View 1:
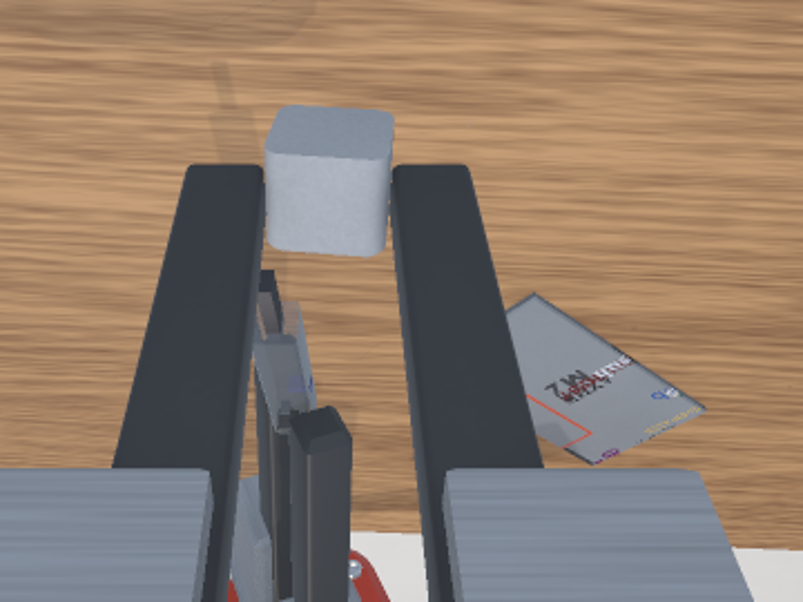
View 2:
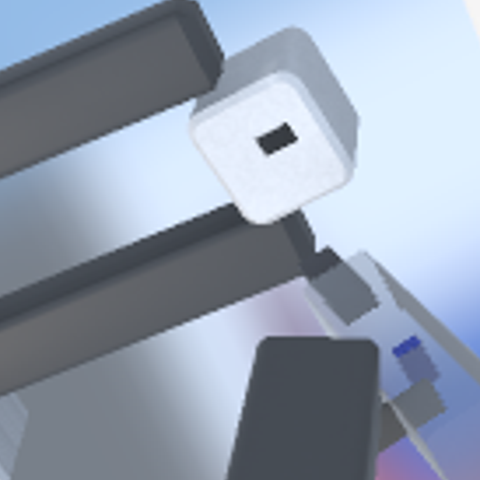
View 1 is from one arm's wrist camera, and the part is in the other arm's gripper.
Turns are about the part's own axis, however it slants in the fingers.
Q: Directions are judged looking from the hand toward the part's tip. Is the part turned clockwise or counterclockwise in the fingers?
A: counterclockwise
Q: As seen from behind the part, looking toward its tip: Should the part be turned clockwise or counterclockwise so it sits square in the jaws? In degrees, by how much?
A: 28° clockwise
